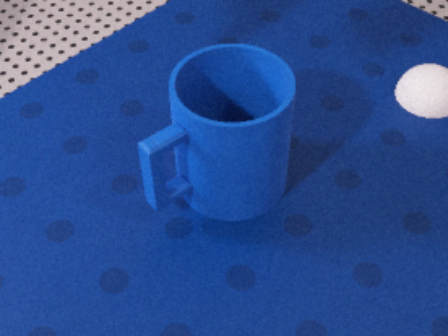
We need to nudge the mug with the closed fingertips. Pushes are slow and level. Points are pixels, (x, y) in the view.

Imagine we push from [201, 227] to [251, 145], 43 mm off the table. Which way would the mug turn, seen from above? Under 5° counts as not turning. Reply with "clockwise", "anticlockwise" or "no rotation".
anticlockwise

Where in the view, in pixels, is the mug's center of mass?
[224, 144]

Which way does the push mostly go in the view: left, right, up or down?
up
